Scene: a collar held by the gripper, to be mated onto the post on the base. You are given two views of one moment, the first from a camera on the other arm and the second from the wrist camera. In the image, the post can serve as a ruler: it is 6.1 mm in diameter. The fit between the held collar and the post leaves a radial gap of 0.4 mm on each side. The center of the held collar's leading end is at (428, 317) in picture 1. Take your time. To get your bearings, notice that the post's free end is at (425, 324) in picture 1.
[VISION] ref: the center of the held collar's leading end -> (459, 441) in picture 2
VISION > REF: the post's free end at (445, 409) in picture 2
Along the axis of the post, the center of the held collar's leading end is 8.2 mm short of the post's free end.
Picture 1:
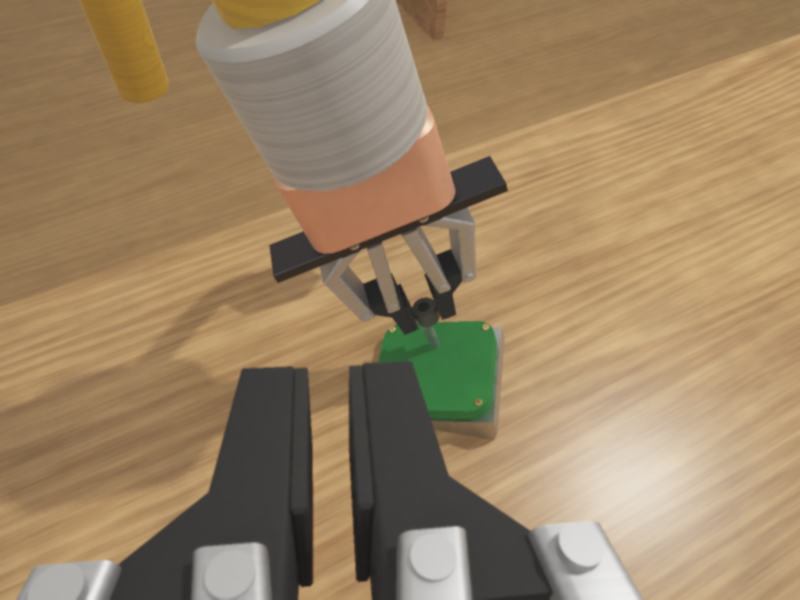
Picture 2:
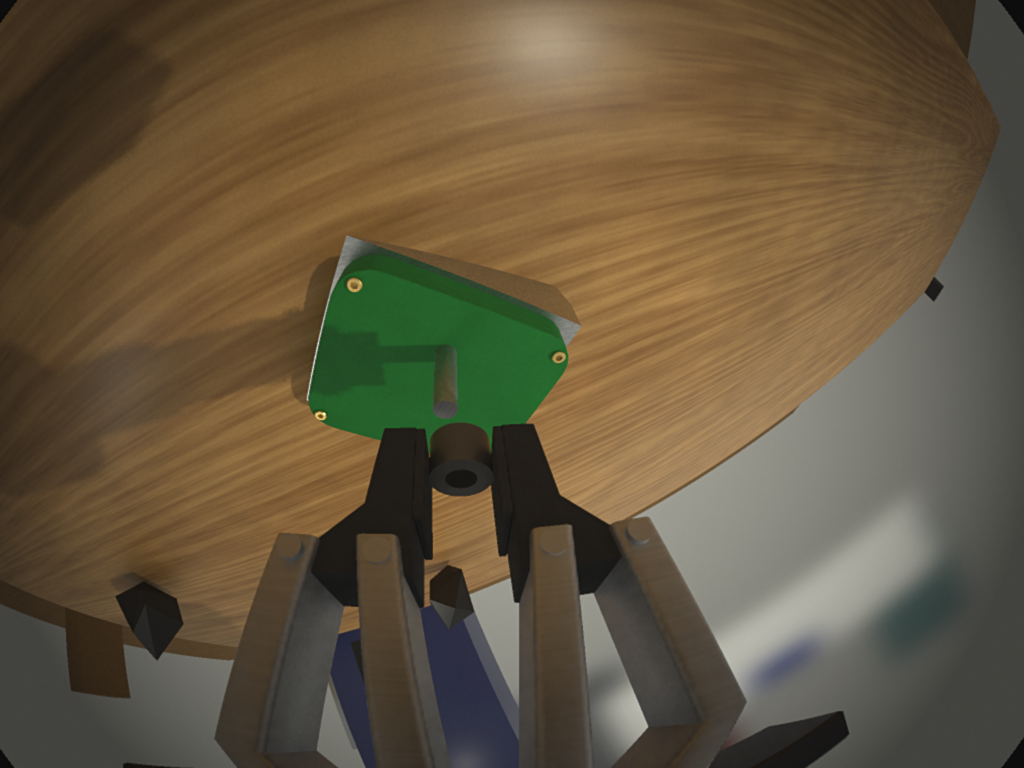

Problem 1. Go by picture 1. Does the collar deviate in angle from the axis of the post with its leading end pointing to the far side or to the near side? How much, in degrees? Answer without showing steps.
near side, 0.4°
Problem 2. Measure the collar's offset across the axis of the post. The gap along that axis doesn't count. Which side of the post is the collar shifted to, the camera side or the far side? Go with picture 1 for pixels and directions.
The camera side, 2.7 mm.
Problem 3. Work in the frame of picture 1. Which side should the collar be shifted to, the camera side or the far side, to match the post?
The far side, 2.7 mm.
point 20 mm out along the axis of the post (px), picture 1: (416, 304)
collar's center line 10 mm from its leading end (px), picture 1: (423, 307)
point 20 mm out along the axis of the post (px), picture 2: (445, 478)
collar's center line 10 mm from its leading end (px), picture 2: (461, 477)
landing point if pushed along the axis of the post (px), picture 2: (458, 416)
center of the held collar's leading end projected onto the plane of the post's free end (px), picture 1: (431, 325)
